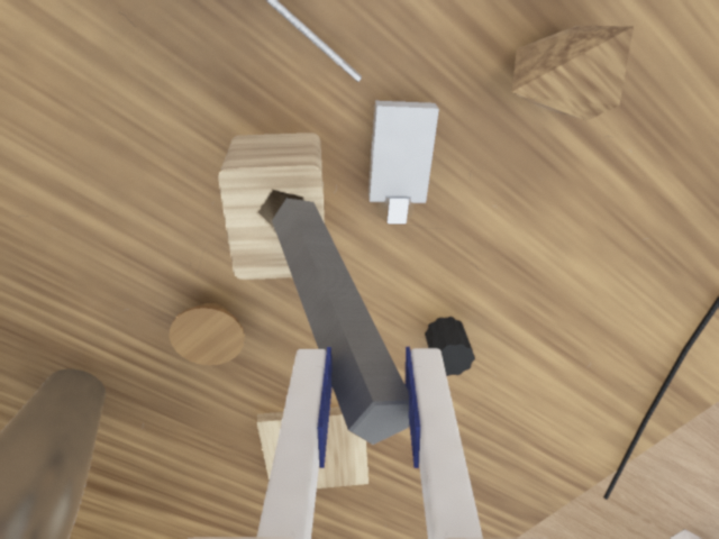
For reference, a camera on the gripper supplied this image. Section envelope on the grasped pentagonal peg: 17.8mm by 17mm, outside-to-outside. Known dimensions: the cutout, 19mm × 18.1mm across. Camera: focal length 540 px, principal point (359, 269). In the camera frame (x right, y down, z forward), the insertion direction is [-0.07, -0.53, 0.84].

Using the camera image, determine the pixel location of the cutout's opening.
(283, 211)

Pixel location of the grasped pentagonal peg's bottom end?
(295, 216)

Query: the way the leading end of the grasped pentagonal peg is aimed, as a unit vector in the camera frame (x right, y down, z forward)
[-0.31, -0.59, 0.74]

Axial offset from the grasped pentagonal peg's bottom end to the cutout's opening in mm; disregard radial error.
3.9 mm

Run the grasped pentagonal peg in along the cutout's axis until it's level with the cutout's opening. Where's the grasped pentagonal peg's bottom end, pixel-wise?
(295, 211)

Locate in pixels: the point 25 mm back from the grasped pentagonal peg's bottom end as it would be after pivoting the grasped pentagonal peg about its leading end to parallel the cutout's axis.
(293, 247)

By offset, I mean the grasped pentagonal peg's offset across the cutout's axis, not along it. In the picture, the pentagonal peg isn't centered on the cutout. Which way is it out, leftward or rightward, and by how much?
Rightward, 4.8 mm

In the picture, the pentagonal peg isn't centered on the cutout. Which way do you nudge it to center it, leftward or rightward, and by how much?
Leftward, 4.8 mm

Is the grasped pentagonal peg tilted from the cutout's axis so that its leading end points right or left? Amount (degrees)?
15° left

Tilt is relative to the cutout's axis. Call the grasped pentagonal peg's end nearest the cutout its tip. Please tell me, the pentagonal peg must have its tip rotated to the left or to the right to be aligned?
To the right.

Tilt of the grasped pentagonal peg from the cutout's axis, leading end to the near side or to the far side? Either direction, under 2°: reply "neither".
near side

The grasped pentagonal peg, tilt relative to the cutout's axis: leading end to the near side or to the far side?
near side
